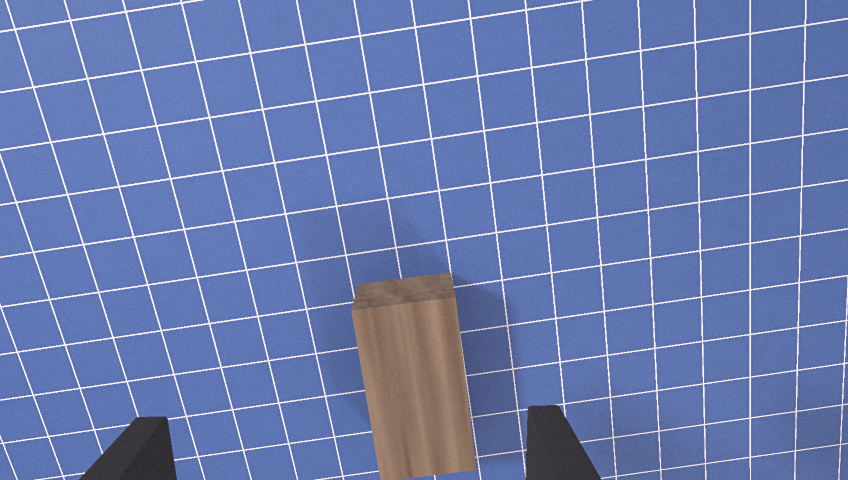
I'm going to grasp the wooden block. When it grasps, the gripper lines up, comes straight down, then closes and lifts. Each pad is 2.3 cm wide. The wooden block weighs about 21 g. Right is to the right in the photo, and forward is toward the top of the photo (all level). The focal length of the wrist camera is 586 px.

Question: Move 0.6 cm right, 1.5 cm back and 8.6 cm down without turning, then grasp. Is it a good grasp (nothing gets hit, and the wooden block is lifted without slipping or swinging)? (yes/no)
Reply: yes

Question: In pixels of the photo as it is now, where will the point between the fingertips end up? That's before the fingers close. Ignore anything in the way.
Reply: (403, 331)

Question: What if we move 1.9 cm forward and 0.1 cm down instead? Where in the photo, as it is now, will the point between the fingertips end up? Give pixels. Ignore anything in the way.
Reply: (348, 358)
